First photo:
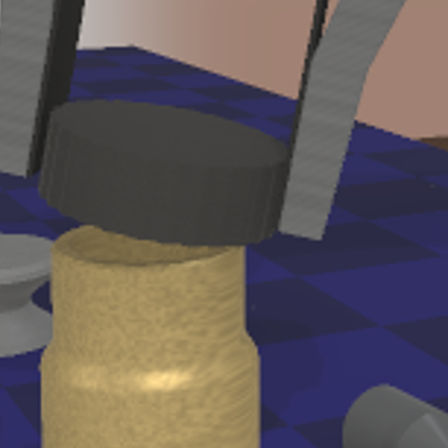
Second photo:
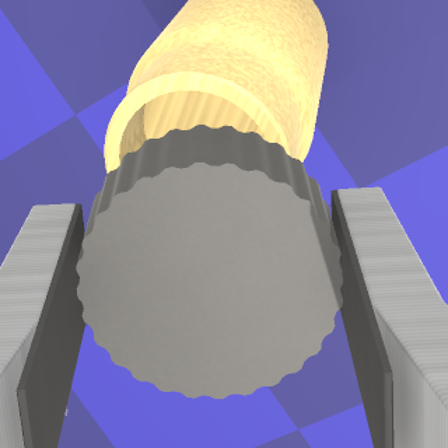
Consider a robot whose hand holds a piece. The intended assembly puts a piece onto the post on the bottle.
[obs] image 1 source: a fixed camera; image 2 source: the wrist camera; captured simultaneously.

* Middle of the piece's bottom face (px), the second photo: (209, 237)
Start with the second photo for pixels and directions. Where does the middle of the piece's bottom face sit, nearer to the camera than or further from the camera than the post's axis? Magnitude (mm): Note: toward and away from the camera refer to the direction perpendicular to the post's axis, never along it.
Further, 7 mm
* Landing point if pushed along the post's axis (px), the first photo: (159, 254)
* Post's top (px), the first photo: (147, 240)
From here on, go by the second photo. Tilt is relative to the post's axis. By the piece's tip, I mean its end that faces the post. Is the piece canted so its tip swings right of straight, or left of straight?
Left
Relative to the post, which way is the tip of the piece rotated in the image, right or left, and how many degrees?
Left, 11 degrees
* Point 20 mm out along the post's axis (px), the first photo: (145, 130)
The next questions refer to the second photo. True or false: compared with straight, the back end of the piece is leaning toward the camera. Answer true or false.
true
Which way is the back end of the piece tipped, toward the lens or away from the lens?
Toward the lens
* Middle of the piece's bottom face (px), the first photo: (158, 206)
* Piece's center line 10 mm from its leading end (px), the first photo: (168, 150)
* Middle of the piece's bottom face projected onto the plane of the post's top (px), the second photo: (219, 211)
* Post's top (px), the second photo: (194, 164)
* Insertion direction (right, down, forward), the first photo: [0.01, 0.99, 0.13]
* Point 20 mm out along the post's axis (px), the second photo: (167, 223)
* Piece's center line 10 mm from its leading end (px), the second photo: (209, 272)
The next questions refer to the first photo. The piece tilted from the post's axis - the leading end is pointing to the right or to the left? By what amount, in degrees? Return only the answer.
Left, 11°
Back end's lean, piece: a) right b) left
a
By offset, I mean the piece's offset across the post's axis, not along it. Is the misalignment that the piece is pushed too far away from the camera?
No
